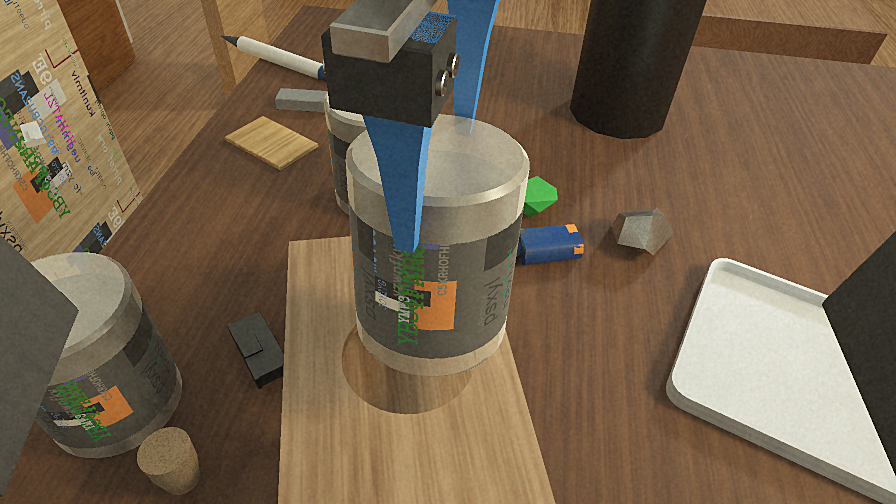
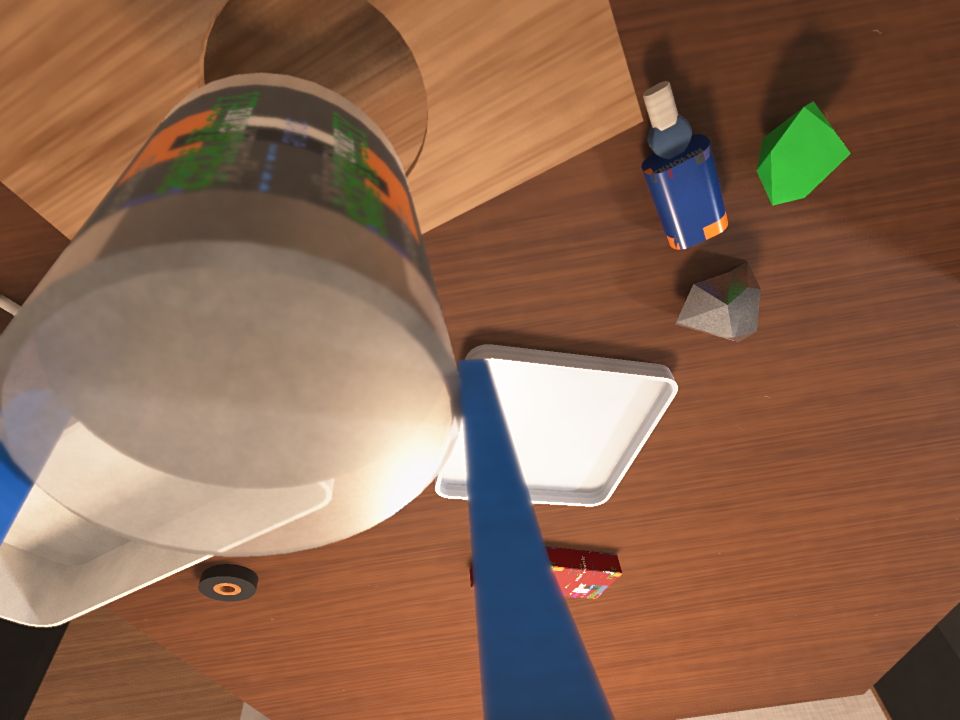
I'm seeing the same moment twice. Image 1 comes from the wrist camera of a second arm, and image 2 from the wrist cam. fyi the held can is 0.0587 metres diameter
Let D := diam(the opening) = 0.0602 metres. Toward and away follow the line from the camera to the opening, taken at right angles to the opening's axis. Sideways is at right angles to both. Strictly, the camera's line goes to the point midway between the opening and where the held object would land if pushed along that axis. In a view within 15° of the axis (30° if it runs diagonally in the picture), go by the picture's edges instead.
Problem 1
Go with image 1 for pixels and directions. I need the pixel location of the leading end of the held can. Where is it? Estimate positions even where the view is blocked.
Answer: (431, 322)
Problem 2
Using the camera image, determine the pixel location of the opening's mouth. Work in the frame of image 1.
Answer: (409, 353)
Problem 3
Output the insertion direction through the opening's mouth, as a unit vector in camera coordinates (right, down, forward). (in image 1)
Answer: [-0.04, 0.70, 0.71]
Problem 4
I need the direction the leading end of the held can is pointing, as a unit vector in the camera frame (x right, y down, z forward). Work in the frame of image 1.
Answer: [-0.05, 0.79, 0.61]
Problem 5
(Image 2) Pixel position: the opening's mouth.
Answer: (317, 110)
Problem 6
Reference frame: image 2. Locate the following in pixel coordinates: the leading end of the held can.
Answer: (287, 205)
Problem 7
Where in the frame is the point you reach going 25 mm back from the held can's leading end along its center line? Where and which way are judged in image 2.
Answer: (280, 256)
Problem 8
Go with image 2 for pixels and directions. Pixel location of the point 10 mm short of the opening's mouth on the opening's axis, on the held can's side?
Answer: (311, 122)
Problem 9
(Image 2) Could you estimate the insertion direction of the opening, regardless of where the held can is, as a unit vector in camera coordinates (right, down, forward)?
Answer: [-0.08, -0.67, 0.74]
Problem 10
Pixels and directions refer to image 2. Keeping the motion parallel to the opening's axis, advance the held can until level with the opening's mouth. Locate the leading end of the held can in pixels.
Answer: (308, 152)
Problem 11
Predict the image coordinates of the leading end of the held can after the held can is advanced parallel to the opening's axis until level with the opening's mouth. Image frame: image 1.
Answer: (429, 368)
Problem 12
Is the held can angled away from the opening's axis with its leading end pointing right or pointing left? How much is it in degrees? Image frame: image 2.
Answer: 5° left
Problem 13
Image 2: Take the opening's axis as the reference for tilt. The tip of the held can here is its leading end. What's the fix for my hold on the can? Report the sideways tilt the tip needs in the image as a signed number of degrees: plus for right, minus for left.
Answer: 5°
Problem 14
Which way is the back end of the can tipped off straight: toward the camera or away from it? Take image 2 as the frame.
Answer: The back end is tipped toward the camera.
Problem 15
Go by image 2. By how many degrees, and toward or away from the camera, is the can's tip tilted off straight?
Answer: 5 degrees, away from the camera.
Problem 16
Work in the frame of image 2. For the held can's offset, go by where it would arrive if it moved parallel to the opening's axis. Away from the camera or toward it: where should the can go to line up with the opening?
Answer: Toward it
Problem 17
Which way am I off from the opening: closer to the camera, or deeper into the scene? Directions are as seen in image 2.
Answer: Deeper into the scene.
